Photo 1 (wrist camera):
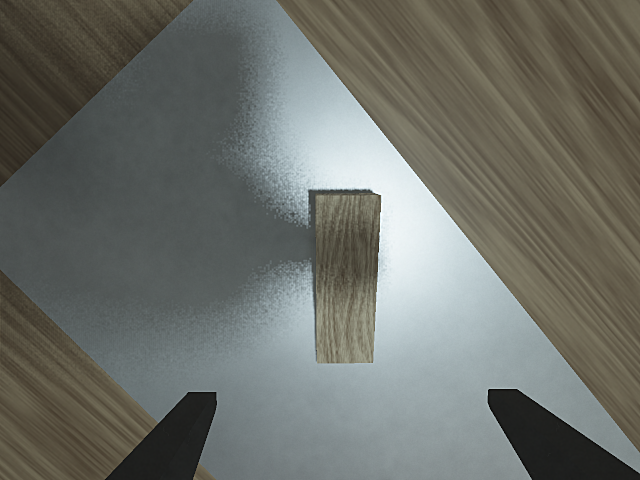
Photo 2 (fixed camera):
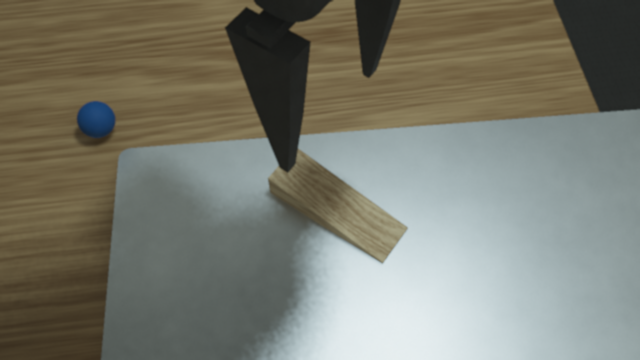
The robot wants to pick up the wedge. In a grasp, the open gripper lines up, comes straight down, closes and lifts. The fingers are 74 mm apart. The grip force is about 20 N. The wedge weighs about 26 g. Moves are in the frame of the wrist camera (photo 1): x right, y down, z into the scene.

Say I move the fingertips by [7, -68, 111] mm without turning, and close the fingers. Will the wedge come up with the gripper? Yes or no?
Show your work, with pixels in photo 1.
Open fingertips: [281, 195] and [414, 194]
Their height above the table: 4 mm
Way in: clear.
The fingers overlap it by 17 mm from their tips.
Width at the pads: 33 mm
Once gripped, the pads press on it head-on.
Weight: about 26 g
Center of mass: [346, 261], 37 mm horizontally from the middle of where it's gripped
The pads can hold that.
Answer: Yes
